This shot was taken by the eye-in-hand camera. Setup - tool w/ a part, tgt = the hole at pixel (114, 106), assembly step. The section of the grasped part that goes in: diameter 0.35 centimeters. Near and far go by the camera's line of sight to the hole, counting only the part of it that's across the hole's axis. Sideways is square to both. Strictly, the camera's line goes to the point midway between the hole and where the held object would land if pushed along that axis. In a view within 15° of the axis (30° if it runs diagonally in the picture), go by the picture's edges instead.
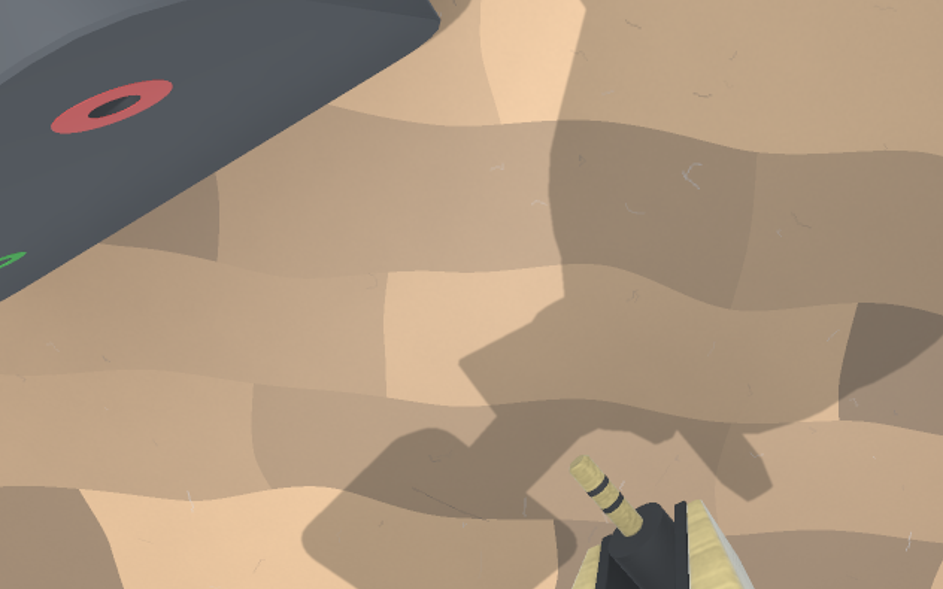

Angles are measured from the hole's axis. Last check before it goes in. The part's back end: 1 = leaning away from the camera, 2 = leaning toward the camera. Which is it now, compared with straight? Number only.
2
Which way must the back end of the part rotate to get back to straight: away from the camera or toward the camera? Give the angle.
Away from the camera, 6°
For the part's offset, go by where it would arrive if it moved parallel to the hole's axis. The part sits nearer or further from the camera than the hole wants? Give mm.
Further, 9.4 mm.
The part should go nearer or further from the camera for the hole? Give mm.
Nearer, 9.4 mm.
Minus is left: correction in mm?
-15.1 mm
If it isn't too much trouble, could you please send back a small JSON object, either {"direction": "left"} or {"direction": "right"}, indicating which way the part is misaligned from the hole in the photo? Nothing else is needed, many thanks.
{"direction": "right"}
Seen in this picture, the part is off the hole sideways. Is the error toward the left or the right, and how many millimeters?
Toward the right, 15.1 mm
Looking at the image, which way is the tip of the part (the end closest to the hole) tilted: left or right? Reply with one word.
left
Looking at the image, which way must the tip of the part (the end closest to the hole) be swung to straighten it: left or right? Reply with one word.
right
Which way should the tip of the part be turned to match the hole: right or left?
Right
